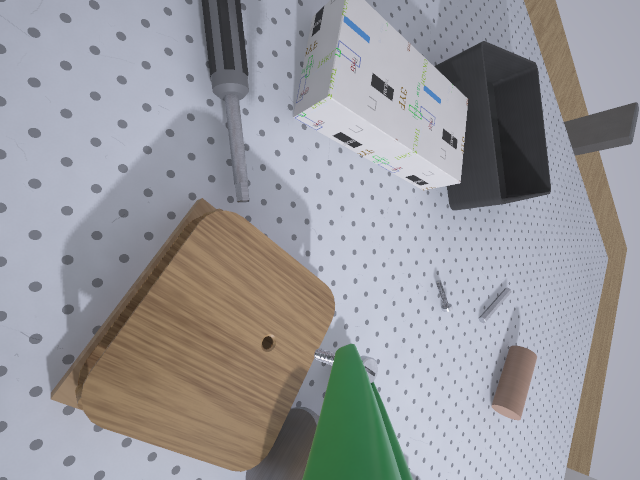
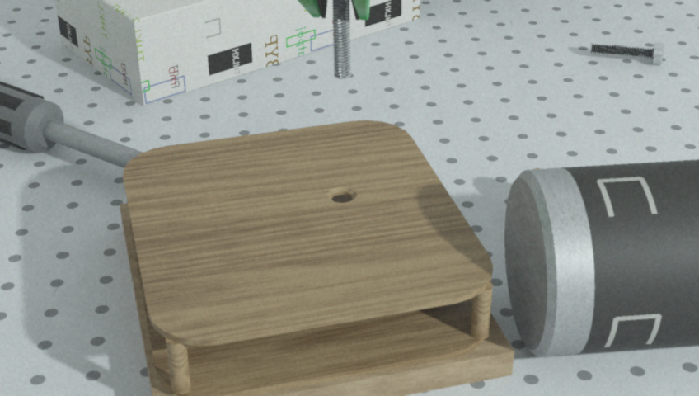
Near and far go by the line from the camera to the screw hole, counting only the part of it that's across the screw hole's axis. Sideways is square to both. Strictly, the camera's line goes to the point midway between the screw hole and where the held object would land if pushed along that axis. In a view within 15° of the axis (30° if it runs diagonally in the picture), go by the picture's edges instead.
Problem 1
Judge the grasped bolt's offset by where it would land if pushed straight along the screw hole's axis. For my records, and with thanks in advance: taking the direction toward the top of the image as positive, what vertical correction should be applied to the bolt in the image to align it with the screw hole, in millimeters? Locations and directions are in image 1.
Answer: -3 mm

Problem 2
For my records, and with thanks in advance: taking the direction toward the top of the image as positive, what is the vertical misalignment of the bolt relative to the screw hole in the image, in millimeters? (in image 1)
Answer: +3 mm

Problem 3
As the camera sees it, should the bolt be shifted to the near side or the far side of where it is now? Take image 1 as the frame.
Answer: the near side
